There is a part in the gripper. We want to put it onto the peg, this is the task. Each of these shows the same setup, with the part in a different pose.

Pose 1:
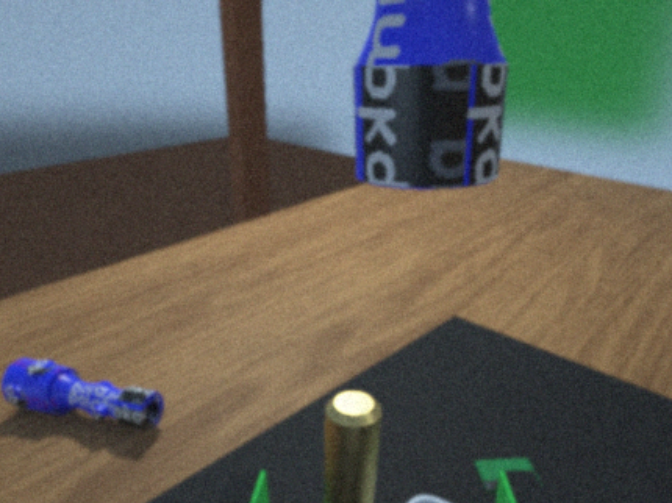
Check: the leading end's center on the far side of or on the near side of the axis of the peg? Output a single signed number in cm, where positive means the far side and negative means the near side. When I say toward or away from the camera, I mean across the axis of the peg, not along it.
-0.92
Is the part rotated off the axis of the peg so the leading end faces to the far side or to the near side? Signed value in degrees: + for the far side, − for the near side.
-3
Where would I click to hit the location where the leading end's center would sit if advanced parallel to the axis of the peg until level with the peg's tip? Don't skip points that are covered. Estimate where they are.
(397, 431)
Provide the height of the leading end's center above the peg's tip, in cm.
5.41 cm

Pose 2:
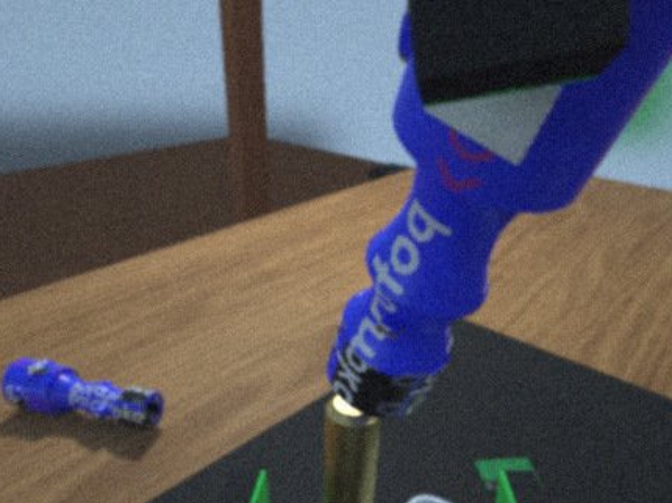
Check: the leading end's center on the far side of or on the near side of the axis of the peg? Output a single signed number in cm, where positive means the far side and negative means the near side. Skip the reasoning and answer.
-0.02
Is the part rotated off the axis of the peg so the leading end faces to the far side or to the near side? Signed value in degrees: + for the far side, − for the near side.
22
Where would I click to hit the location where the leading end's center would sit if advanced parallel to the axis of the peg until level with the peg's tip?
(375, 404)
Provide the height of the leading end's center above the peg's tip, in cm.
0.86 cm

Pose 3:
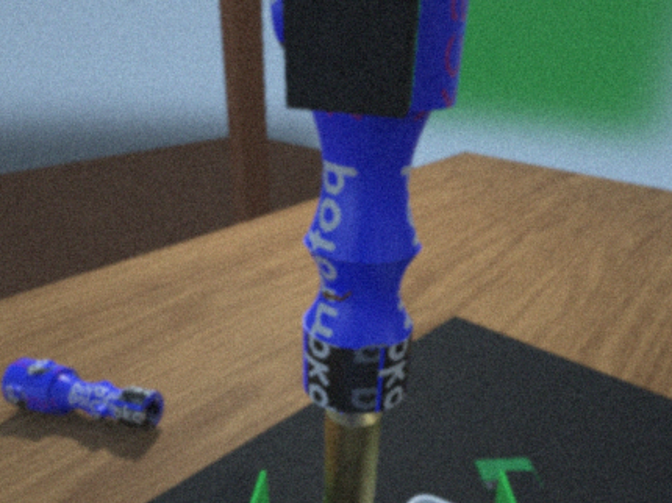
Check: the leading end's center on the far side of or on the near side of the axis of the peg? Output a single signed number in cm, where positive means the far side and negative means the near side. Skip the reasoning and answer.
0.00
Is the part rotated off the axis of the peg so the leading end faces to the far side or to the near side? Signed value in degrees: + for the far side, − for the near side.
0
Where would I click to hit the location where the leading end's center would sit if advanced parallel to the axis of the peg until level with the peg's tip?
(354, 402)
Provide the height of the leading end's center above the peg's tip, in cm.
0.52 cm

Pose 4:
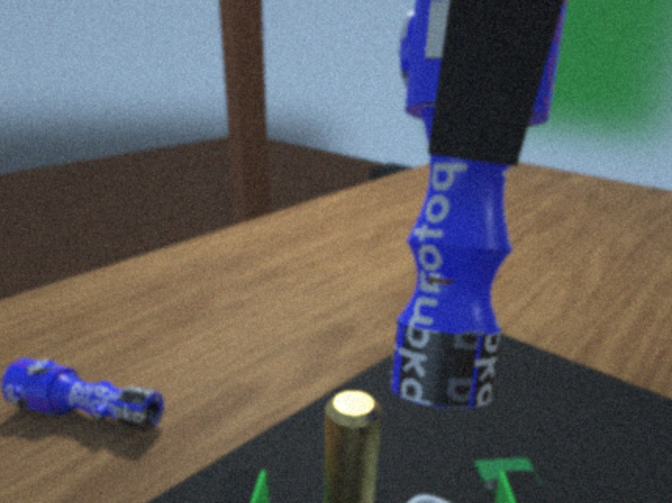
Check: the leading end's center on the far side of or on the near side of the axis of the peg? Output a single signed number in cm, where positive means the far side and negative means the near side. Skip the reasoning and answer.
0.31
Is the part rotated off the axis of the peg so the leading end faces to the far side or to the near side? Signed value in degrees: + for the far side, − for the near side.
-17
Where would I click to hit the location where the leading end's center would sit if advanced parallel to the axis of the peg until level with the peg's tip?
(438, 404)
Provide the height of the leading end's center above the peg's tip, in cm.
0.36 cm

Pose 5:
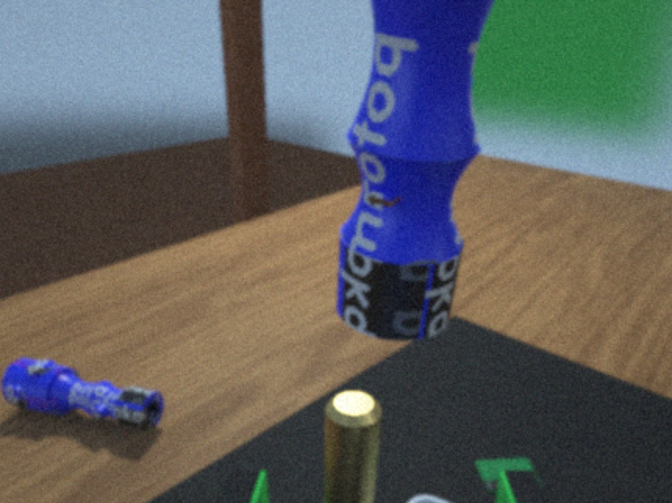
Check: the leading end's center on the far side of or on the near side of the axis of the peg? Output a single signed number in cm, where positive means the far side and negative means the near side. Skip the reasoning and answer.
-0.11
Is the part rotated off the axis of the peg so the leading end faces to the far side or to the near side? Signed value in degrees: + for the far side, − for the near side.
5
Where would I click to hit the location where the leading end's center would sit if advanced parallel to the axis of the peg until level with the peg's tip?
(384, 407)
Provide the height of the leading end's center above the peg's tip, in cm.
2.52 cm

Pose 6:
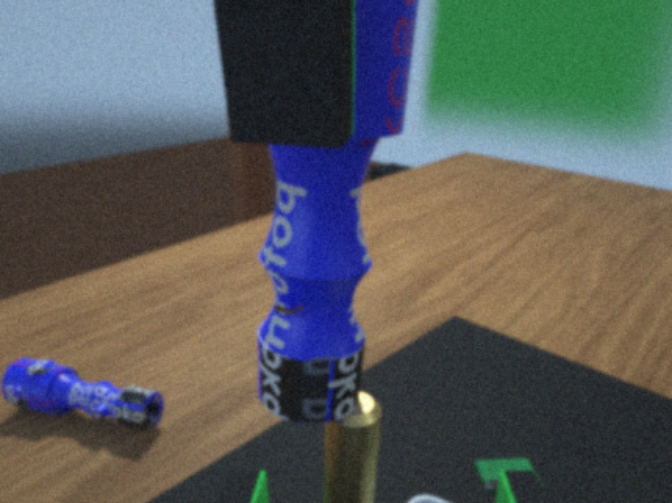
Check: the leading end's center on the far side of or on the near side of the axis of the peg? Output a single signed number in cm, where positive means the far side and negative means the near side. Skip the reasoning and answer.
0.23
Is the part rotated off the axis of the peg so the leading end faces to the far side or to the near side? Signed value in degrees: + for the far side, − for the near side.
0
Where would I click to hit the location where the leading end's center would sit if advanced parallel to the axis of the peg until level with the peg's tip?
(309, 396)
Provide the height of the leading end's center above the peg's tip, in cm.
0.06 cm

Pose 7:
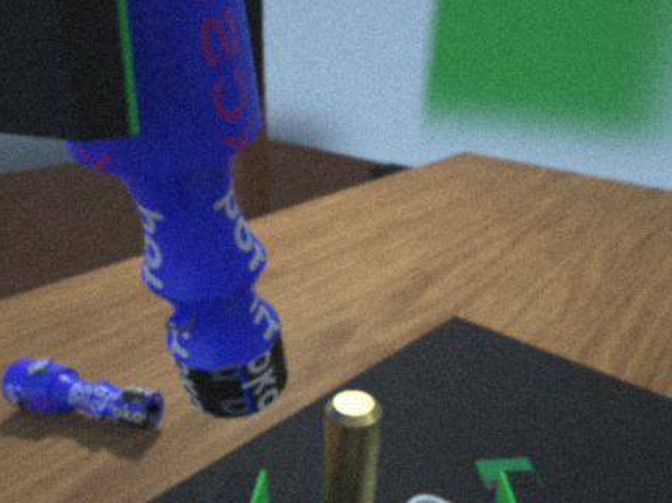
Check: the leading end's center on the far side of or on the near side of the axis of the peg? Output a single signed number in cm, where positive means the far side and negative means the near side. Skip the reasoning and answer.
0.56
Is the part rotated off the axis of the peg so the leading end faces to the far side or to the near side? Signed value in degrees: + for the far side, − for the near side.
16
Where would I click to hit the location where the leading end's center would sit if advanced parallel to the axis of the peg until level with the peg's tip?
(238, 391)
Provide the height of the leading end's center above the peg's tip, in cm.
0.34 cm
